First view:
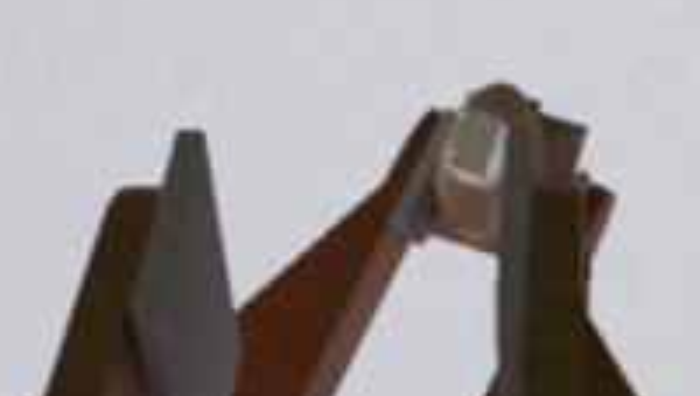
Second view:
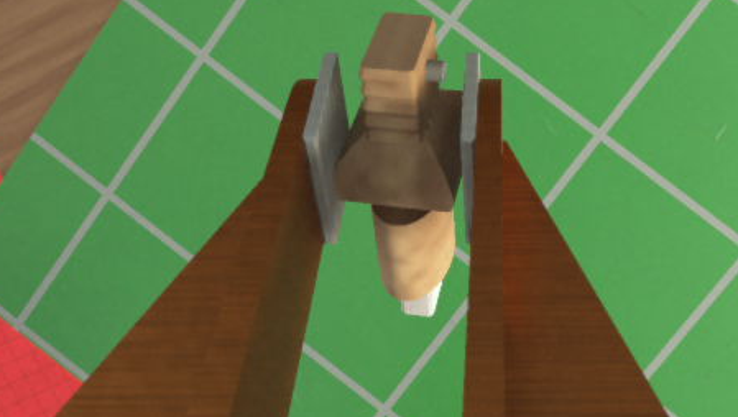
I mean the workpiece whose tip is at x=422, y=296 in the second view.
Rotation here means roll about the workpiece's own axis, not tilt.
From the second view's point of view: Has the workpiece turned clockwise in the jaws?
yes
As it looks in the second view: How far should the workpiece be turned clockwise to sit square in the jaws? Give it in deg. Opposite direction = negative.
-8
